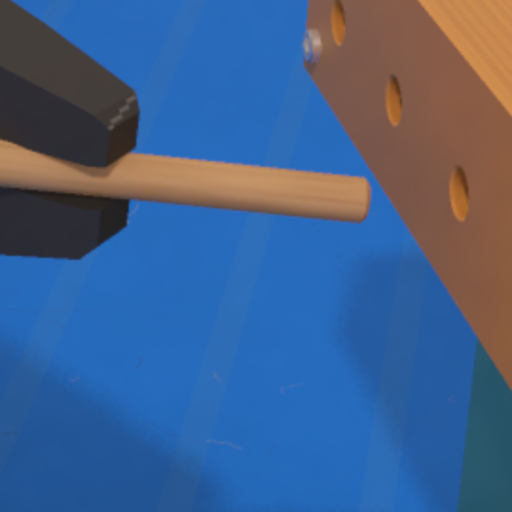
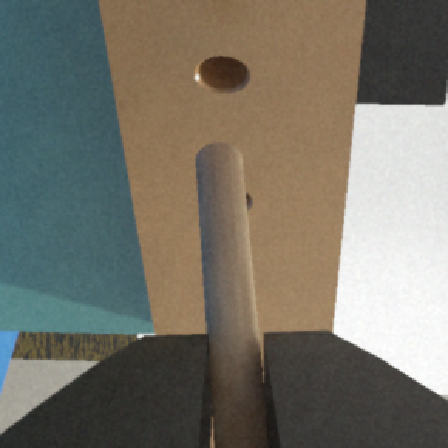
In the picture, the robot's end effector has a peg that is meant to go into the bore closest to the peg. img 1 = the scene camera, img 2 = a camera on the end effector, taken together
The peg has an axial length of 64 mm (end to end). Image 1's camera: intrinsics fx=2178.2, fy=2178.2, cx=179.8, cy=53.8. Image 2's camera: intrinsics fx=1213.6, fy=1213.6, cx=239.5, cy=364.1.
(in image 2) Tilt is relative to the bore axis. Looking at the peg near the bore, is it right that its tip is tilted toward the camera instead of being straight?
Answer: No

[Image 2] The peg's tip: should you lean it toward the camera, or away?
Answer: toward

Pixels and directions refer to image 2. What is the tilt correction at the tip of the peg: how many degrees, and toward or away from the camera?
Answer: 9° toward the camera

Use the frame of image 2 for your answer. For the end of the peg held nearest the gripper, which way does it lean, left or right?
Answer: right
